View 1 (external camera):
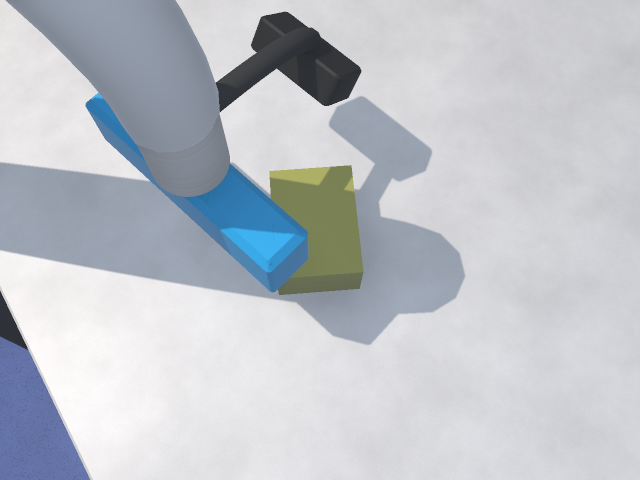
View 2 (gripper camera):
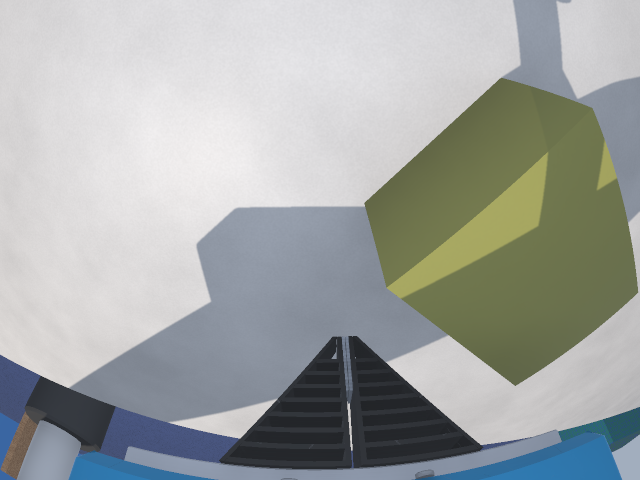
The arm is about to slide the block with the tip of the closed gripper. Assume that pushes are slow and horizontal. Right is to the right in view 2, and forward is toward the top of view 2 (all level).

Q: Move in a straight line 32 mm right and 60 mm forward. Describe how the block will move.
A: It slides, and turns clockwise by about 35° (seen from above).
